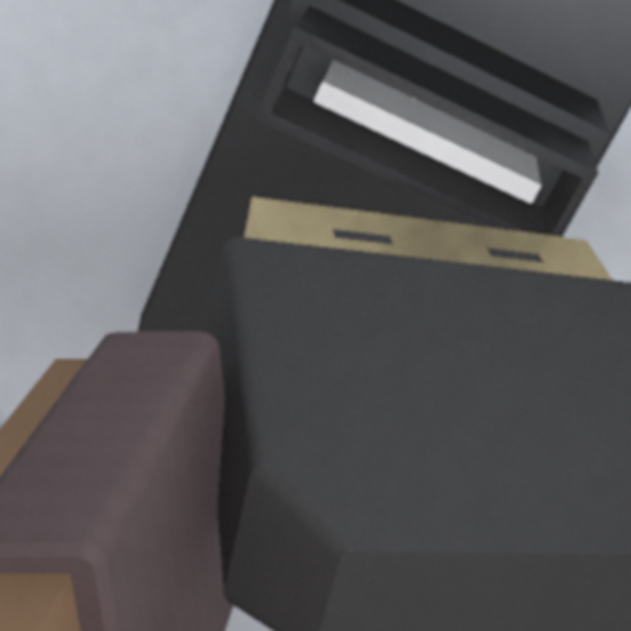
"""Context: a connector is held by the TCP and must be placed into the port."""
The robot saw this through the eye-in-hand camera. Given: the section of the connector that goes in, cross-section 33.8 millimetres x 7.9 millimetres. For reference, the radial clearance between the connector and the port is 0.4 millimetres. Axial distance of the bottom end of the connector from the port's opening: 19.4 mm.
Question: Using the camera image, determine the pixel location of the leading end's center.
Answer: (418, 254)
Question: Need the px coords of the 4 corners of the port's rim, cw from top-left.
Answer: (301, 43), (583, 178), (547, 241), (270, 113)
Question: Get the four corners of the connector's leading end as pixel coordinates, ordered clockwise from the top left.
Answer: (252, 196), (586, 239), (563, 304), (237, 270)
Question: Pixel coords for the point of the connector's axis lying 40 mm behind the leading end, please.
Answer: (537, 545)
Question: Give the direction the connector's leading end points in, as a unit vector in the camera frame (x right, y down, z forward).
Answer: [-0.27, -0.51, 0.82]
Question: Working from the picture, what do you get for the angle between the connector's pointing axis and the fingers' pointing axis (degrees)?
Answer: 18°
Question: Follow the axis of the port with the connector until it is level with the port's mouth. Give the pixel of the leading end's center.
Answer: (426, 187)
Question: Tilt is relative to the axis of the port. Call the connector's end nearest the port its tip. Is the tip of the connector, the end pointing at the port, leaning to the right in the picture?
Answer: No
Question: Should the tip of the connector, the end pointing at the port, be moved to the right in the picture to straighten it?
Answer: Yes
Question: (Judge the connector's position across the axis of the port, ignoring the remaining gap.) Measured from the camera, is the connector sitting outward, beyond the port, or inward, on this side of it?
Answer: Outward
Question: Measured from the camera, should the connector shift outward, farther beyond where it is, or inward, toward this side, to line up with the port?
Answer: Inward
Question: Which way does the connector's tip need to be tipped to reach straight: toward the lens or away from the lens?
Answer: Away from the lens, by 6°.
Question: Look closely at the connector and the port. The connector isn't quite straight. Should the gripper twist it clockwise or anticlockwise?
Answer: clockwise
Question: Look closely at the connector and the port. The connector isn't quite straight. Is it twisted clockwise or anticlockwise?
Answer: anticlockwise
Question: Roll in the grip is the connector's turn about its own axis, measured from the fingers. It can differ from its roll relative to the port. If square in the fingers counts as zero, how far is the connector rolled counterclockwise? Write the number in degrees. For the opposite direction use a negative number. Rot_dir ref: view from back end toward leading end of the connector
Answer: -17
